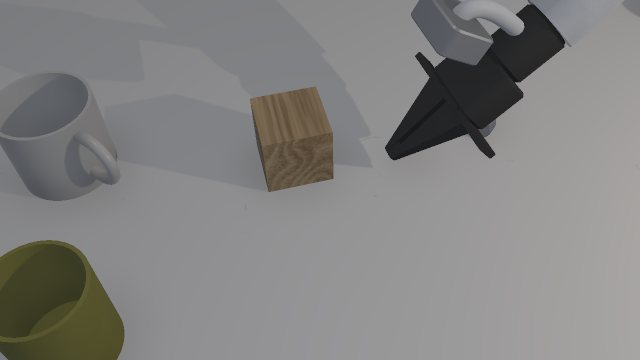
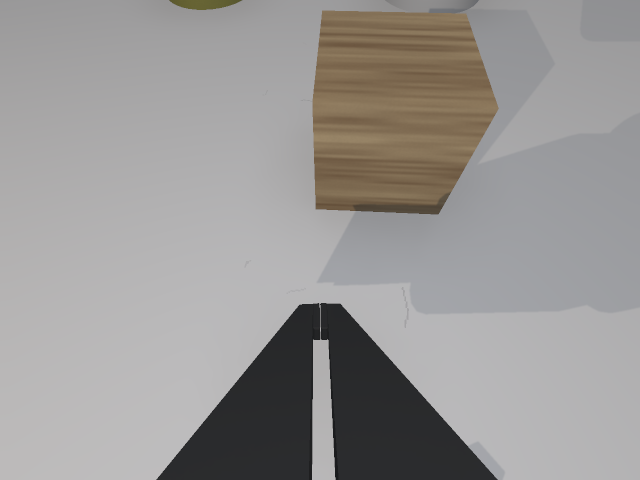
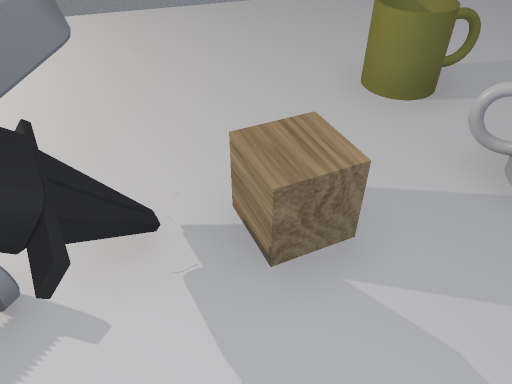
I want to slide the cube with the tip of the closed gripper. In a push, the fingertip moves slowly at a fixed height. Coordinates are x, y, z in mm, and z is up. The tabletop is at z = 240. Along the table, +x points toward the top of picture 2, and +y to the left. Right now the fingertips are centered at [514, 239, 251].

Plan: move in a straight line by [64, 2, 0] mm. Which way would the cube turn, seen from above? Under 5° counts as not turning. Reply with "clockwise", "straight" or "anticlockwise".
clockwise

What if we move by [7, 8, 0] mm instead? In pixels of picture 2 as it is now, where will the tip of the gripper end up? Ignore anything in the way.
[299, 290]
